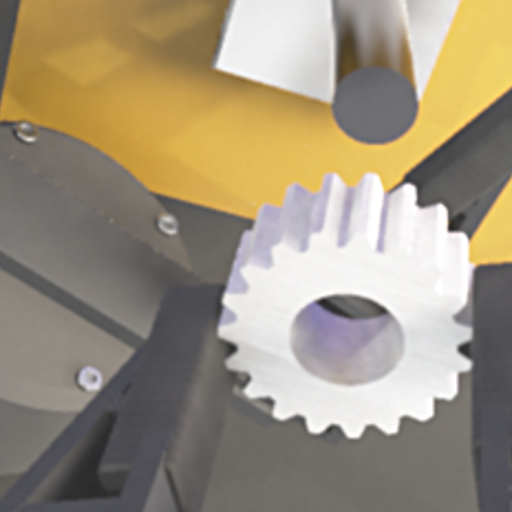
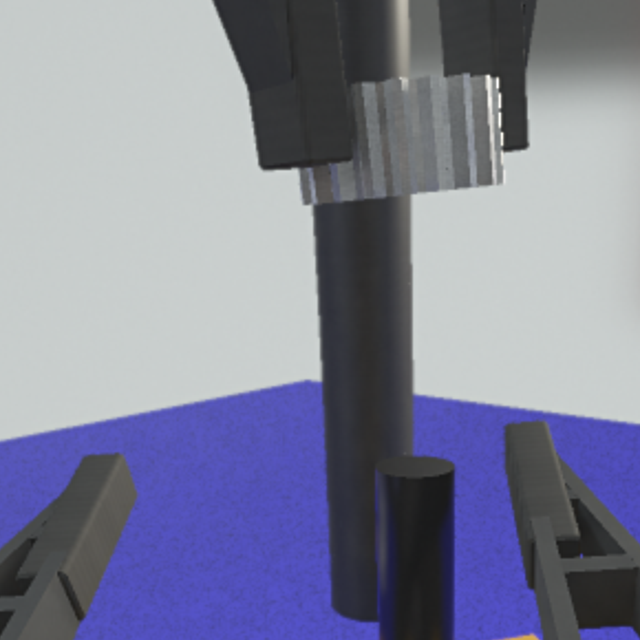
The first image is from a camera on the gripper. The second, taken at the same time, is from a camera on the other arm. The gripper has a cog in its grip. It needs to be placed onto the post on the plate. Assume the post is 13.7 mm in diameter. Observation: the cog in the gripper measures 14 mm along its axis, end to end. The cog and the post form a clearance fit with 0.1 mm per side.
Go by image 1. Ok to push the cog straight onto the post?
Not yet. Tilt the cog's back end 6° to the right, pivoting on its leading end. Shift the cog 0.40 cm to the right and 0.23 cm toward the viewer. Then guide it straight on.
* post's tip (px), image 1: [375, 106]
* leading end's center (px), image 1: [356, 276]
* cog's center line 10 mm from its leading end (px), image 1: [350, 321]
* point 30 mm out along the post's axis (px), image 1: [382, 205]
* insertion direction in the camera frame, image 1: [-0.11, -0.59, 0.80]
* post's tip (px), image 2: [414, 465]
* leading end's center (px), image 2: [402, 194]
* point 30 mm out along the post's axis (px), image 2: [413, 285]
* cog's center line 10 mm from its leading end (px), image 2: [395, 123]
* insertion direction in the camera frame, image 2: [0.01, 0.96, 0.27]
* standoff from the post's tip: 4.35 cm
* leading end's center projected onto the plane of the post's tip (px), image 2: [405, 473]
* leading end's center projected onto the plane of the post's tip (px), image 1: [350, 120]
